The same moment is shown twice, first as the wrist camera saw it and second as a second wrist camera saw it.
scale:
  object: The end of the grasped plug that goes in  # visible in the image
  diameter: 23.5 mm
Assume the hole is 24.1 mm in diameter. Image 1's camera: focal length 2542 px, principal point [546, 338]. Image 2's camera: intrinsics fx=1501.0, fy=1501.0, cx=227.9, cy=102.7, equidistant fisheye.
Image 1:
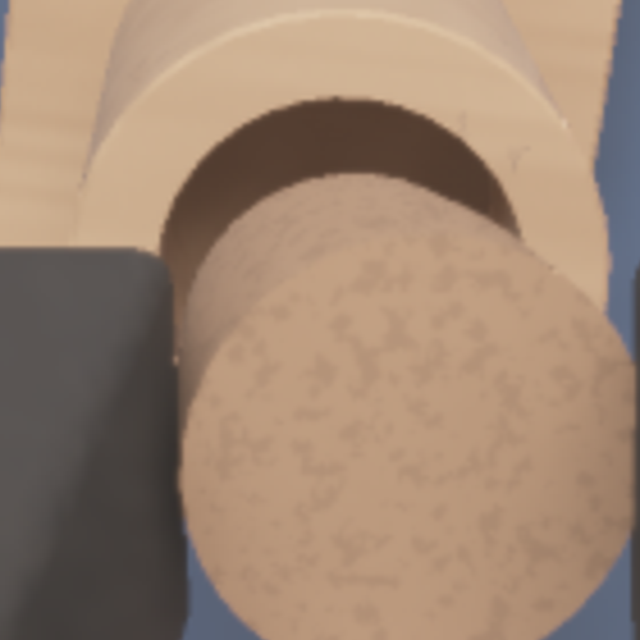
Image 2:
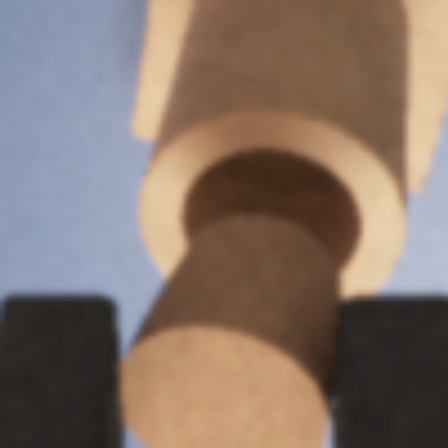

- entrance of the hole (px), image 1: [342, 277]
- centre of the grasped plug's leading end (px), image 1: [350, 337]
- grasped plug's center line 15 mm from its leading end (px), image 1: [392, 414]
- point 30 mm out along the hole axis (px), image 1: [364, 438]
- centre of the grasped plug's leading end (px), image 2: [262, 279]
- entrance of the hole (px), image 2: [271, 224]
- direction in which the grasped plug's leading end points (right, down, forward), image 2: [0.22, -0.54, 0.81]
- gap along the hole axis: 11.8 mm
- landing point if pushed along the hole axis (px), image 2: [271, 223]
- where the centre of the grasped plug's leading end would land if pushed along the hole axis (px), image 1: [342, 280]
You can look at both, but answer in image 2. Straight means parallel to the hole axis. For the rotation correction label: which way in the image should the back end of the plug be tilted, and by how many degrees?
Right, 6.4°
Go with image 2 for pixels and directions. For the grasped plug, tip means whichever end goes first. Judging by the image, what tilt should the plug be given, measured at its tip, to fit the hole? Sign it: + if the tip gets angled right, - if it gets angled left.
-6.4°
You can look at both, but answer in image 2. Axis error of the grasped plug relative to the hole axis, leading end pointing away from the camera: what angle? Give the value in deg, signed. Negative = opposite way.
-2.0
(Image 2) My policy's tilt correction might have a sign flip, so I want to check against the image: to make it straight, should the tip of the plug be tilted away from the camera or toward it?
The tip should be tilted away from the camera.
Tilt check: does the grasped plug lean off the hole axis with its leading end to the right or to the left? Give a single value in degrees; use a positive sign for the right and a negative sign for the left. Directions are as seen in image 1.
-6.6
